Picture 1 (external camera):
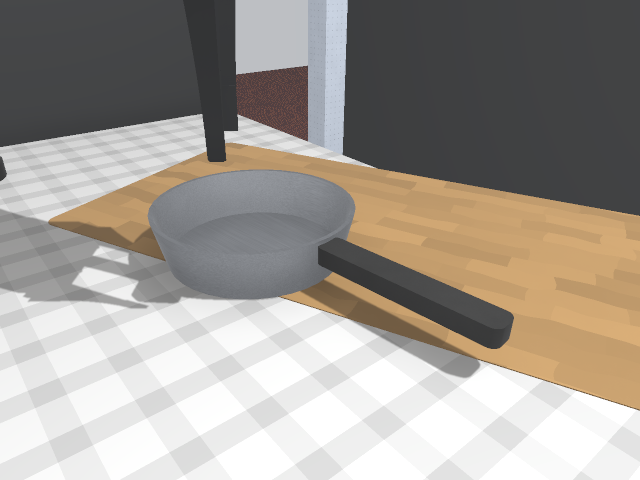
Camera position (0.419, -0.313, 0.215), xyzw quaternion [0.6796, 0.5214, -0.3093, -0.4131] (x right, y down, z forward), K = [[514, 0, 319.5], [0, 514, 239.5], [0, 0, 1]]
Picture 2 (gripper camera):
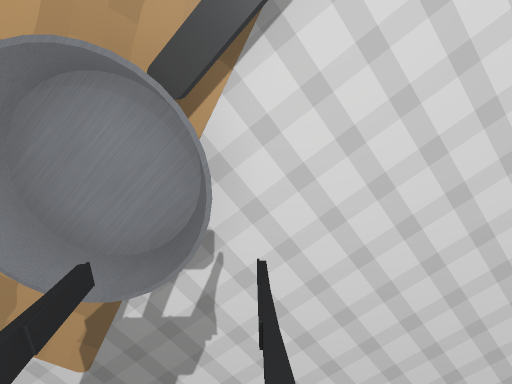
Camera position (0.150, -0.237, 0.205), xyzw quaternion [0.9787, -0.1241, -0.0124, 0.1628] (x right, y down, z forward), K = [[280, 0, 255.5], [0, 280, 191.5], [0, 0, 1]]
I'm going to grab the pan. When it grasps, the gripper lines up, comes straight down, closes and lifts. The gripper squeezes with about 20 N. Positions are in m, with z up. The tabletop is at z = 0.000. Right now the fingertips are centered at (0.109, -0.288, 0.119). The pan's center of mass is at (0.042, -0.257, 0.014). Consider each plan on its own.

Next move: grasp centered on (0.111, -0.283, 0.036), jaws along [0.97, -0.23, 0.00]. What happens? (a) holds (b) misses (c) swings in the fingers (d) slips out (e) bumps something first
c

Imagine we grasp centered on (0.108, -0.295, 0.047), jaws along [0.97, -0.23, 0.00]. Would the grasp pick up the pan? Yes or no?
No

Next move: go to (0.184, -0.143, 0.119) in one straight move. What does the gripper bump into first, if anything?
Nothing
